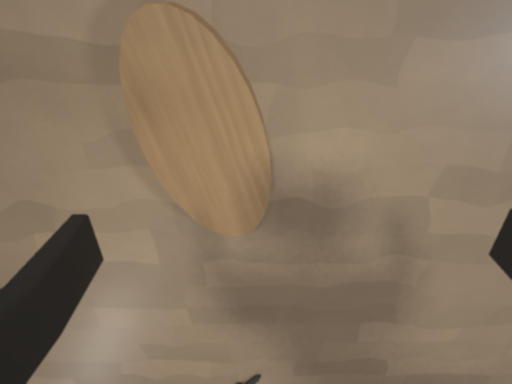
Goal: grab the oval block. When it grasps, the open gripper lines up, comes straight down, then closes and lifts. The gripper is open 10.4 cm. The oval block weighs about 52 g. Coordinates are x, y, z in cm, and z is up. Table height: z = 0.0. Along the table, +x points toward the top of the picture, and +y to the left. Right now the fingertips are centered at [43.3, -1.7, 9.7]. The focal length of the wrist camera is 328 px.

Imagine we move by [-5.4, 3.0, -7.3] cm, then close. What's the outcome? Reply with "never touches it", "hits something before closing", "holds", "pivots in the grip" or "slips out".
never touches it
